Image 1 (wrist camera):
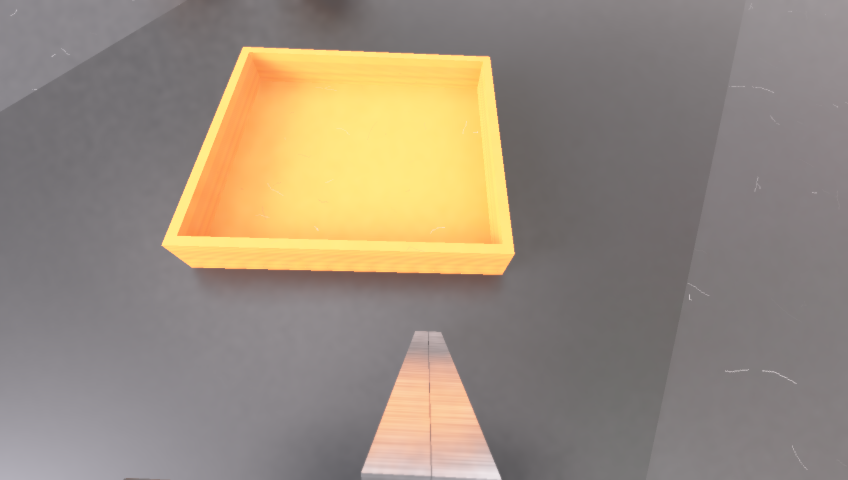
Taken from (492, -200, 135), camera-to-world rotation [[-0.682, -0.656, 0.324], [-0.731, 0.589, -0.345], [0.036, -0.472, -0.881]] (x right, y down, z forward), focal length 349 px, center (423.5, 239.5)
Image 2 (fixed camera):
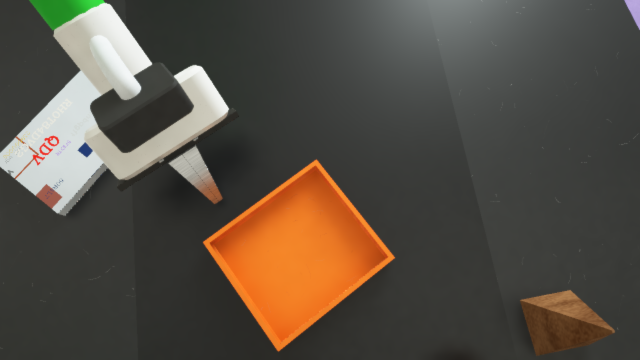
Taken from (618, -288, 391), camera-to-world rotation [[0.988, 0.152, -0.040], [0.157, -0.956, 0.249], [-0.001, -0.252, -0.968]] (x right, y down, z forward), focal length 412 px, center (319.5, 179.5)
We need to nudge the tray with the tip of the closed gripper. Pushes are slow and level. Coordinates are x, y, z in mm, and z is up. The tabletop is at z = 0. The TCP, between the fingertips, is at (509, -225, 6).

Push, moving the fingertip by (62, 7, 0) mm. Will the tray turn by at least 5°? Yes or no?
Yes

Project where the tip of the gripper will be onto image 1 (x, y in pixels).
(313, 238)

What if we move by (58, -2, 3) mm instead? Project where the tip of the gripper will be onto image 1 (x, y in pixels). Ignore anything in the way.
(335, 225)

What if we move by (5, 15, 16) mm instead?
(384, 347)
